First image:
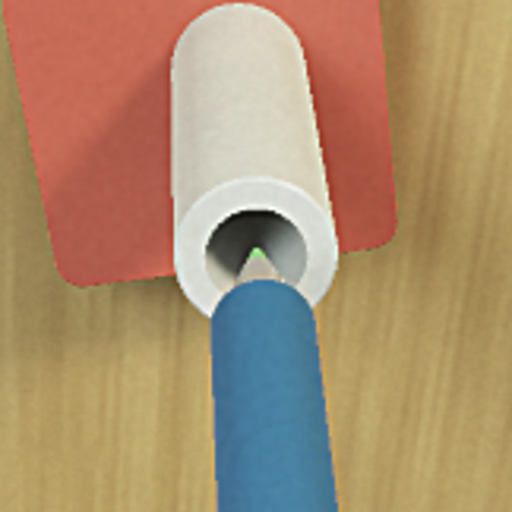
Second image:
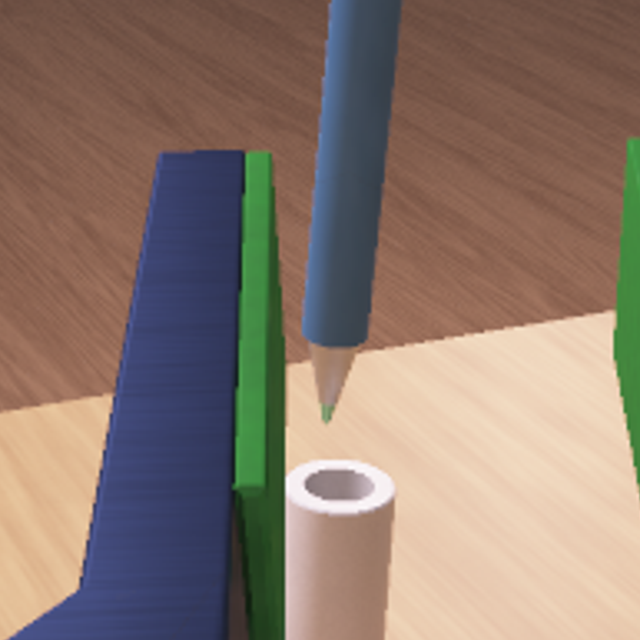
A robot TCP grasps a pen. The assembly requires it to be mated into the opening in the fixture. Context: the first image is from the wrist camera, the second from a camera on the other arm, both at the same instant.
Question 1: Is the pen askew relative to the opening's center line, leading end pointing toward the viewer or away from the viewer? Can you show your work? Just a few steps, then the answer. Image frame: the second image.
If it were straight, the pen would be seen about 64° from end-on
It's seen about 61° from end-on
Its back end leans 64 - 61 = 3° toward the viewer, so its leading end points away from the viewer
Answer: away

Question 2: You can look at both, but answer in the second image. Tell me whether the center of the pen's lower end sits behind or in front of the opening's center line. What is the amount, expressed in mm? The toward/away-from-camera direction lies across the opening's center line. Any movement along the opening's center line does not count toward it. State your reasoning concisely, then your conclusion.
The second image: leading end at (326, 422), opening at (339, 485)
The first image: leading end at (256, 253), opening at (256, 257)
Let g be the gap along the axis, d the offset away from the second image's camera, and s the offset to the right in the second image
s ≈ -2.8 mm
In the second image it looks 9.9 mm out along the axis: 0.89 g + 0.46 d = 9.9
In the first image it looks -0.5 mm out along the axis: 0.4 g - 0.71 d + 0.58 s = -0.5
Solving: g = 9.2 mm, d = 3.6 mm
Answer: behind, 3.6 mm

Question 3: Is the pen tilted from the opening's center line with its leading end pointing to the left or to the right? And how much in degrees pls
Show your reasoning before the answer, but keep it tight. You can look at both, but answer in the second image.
Leading end at (326, 422)
50 mm back along its center line: (353, 137)
If it were straight, that would be at (344, 131)
The difference has a component of 9.8 px to the right
At about 6.4 px/mm, that's 9.8 / 6.4 = 1.5 mm
Its back end leans asin(1.5 / 50) = 2° that way, so its leading end points to the left
Answer: left, 2 degrees
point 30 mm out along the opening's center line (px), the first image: (267, 380)
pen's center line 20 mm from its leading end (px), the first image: (264, 345)
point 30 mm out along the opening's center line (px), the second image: (350, 315)
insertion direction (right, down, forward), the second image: [-0.07, 0.95, 0.29]
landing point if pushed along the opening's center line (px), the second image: (323, 473)
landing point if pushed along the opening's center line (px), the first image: (253, 219)
